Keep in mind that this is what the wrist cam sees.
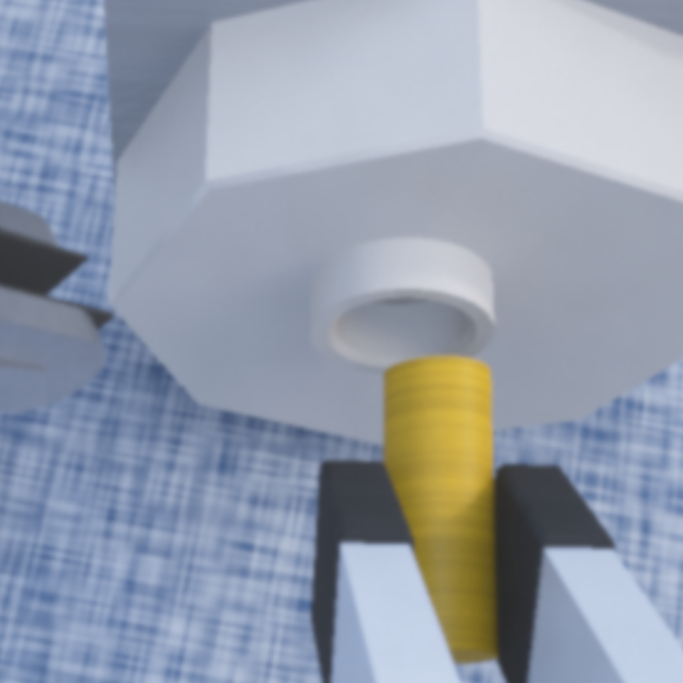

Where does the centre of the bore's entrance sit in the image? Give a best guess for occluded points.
(401, 334)
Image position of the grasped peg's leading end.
(436, 374)
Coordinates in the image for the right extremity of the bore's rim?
(468, 331)
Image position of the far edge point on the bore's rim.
(402, 364)
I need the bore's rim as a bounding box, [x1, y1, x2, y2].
[335, 301, 468, 364]
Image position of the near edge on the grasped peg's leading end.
(437, 356)
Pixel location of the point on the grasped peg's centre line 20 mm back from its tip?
(439, 523)
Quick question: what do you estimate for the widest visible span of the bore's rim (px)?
133
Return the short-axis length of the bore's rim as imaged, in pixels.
62
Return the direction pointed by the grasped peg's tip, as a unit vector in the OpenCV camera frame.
[0.02, -0.98, 0.22]
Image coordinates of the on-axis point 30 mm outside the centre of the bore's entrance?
(404, 551)
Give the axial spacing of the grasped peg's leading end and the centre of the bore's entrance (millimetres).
4.2
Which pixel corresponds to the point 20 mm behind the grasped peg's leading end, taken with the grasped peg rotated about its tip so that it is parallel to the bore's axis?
(439, 517)
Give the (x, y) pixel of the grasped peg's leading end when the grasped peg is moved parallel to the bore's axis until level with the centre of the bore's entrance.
(436, 345)
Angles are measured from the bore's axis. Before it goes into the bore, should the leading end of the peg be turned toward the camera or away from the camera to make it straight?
away
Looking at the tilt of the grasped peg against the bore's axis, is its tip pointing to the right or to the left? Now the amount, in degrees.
0°
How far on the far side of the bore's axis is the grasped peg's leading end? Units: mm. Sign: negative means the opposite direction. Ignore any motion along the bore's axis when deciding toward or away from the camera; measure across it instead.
3.6
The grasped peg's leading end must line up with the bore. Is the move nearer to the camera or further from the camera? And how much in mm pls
3.6 mm nearer
